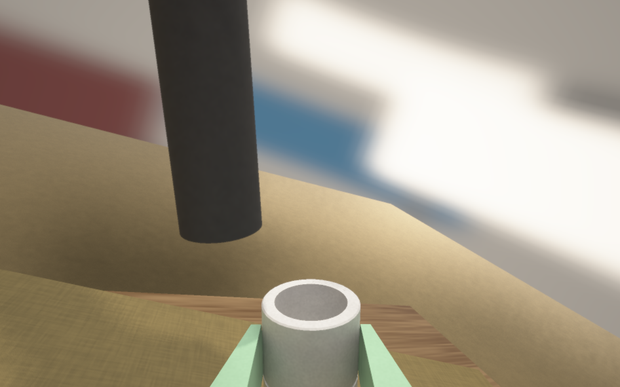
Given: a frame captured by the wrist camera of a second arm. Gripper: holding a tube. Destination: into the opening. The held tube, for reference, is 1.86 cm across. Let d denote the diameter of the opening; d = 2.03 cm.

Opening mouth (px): [311, 300]
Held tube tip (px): [221, 227]
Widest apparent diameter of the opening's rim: 73 px
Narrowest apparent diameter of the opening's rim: 37 px
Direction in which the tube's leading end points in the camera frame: [0.03, 0.96, 0.27]
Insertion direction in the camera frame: [-0.01, 0.98, 0.21]
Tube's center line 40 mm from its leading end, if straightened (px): [213, 43]
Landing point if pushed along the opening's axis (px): [226, 324]

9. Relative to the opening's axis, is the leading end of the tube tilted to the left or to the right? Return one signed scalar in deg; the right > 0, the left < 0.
2.4

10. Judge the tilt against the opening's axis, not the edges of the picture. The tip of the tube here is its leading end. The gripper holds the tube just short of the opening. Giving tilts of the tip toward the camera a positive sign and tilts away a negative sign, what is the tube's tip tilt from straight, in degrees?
-3.3°

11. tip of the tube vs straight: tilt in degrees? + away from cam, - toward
+3.3°

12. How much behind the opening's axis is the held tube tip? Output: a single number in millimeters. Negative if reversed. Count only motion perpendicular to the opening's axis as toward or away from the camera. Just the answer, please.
-9.3

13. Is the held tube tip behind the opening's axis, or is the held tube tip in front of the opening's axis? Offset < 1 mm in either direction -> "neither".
In front
